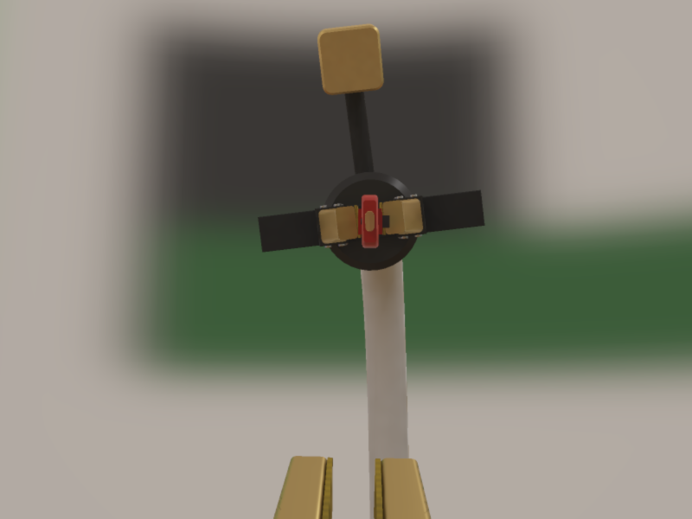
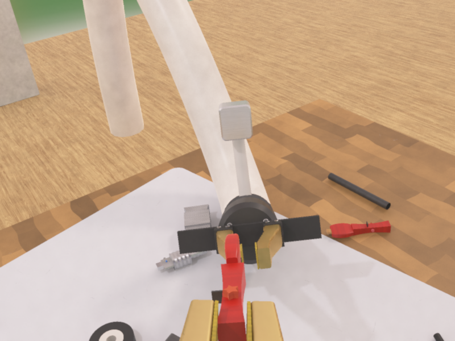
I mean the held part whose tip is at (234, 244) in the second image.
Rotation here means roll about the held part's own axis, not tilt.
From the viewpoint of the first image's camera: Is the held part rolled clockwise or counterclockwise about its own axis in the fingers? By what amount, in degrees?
6.1° clockwise

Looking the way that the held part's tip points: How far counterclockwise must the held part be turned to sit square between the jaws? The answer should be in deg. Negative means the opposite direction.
-6.1

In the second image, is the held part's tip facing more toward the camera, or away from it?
away
